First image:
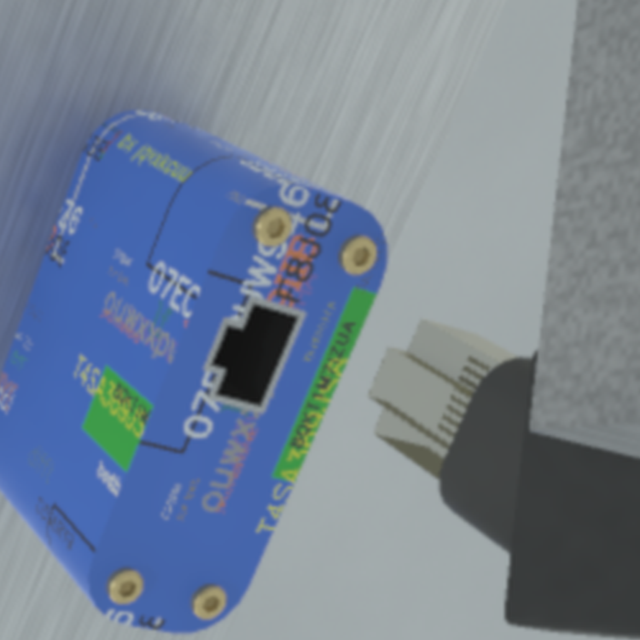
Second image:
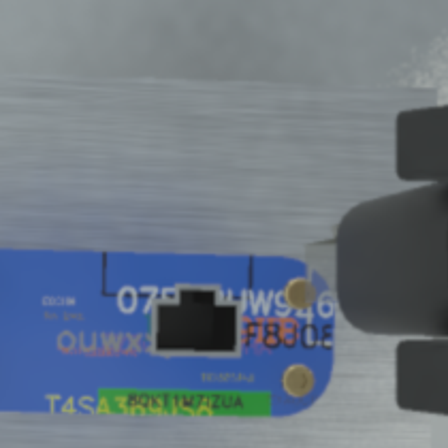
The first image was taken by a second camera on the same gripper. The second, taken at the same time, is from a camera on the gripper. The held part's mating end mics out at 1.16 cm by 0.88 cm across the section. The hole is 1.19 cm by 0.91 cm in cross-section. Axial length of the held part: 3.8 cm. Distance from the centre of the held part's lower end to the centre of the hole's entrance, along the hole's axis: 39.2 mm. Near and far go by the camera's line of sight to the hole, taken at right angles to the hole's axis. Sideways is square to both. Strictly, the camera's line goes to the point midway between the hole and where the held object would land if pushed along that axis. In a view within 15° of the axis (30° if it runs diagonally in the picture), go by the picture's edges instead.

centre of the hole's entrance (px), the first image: [256, 355]
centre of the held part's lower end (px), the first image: [423, 382]
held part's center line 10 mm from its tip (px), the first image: [483, 420]
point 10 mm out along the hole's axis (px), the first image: [298, 385]
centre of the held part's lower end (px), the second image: [353, 272]
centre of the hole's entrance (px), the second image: [196, 327]
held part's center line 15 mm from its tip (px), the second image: [403, 267]
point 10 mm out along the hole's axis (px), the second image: [212, 331]
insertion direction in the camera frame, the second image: [-0.05, 0.01, 1.00]
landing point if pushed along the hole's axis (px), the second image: [261, 273]
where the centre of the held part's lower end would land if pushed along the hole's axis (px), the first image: [230, 263]
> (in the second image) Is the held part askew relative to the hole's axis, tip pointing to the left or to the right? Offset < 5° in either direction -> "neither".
neither
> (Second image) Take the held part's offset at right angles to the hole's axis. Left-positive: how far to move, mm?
9.7 mm
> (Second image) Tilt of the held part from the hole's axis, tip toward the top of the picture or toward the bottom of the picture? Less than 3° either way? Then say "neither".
neither
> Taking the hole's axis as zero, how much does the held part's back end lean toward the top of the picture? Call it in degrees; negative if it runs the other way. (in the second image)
2
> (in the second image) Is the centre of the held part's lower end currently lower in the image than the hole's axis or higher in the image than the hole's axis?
higher
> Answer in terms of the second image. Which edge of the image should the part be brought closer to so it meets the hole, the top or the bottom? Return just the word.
bottom
